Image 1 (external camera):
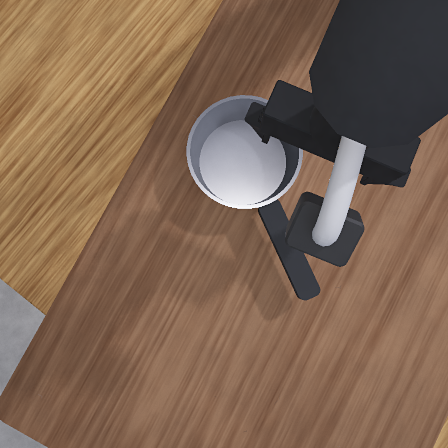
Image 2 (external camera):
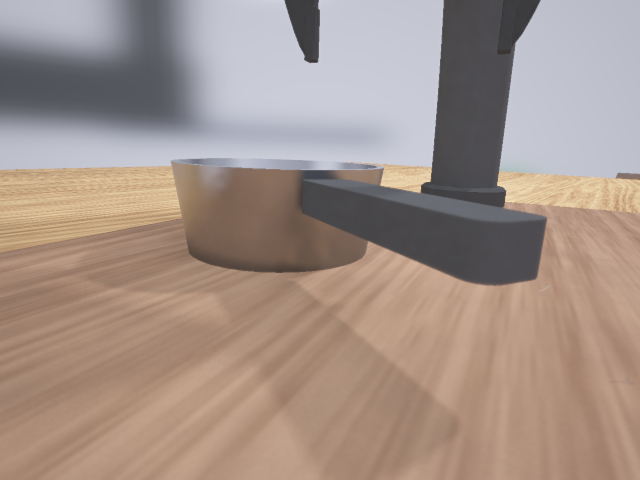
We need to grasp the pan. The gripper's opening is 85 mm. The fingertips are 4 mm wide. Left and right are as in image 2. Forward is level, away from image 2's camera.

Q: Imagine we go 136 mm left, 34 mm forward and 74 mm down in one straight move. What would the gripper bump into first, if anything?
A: Nothing
